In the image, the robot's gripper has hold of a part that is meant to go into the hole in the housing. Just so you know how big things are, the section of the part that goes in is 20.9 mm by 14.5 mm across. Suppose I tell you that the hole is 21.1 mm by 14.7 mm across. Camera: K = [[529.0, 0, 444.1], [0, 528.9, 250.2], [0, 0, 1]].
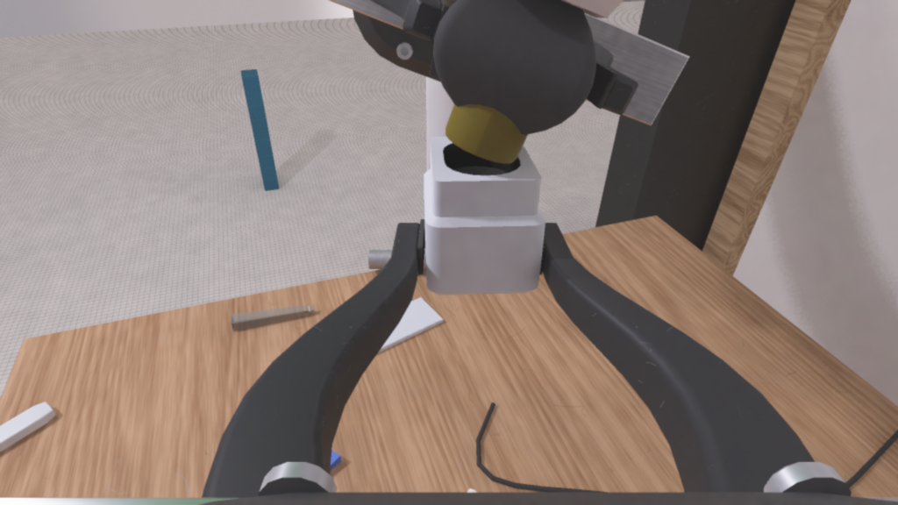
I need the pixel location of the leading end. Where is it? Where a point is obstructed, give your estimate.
[482, 142]

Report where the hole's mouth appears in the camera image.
[480, 156]

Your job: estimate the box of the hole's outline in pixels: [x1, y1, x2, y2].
[442, 139, 520, 175]

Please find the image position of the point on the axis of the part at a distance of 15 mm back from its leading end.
[513, 66]

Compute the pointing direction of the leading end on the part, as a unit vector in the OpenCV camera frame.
[-0.35, 0.83, 0.44]

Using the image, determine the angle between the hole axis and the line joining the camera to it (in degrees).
71°

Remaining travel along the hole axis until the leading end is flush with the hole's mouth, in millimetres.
3 mm

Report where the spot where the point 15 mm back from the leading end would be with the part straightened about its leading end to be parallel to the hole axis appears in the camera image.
[485, 60]

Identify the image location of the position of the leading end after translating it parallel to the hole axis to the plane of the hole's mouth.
[481, 159]

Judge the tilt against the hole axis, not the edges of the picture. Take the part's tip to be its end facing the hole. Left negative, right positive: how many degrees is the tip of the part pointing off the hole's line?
-20°

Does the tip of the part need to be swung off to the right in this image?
Yes.

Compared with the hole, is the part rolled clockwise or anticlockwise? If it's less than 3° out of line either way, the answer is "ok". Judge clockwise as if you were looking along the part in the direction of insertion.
Clockwise

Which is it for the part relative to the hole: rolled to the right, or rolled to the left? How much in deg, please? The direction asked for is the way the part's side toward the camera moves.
Left, 15°

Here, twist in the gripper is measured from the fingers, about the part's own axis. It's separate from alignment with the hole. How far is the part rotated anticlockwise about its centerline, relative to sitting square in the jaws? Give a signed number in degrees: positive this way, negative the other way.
-15

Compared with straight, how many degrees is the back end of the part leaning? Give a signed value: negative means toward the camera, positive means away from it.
+3°

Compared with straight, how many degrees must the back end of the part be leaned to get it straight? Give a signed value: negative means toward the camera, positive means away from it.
-3°

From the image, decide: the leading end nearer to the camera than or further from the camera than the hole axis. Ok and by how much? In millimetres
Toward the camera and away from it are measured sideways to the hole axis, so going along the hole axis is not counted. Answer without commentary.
Nearer, 2 mm

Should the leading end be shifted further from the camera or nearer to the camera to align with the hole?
Further
